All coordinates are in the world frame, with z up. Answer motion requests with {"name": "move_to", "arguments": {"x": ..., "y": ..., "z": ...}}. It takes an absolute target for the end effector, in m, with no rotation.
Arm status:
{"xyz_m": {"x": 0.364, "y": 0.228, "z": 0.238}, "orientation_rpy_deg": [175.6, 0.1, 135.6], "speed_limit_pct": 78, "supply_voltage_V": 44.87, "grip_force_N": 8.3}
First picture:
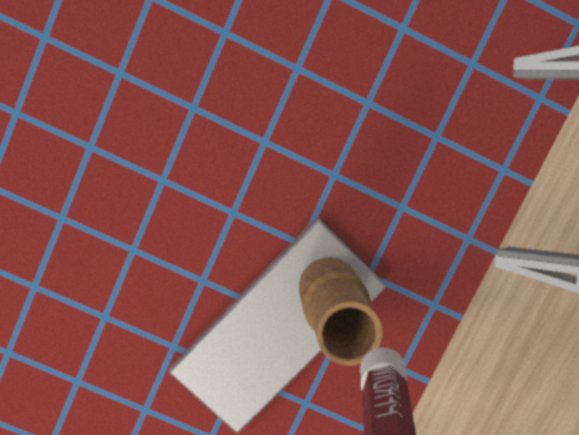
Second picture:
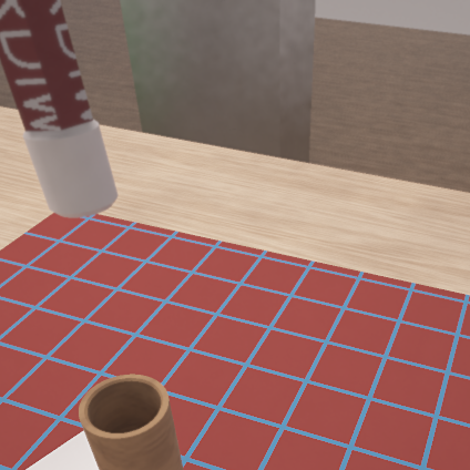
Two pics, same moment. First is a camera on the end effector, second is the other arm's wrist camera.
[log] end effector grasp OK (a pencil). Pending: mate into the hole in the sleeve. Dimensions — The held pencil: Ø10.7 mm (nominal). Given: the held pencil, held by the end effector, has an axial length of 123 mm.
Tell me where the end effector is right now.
{"x": 0.364, "y": 0.228, "z": 0.238}
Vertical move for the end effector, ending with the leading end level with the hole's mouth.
{"name": "move_to", "arguments": {"x": 0.364, "y": 0.228, "z": 0.190}}
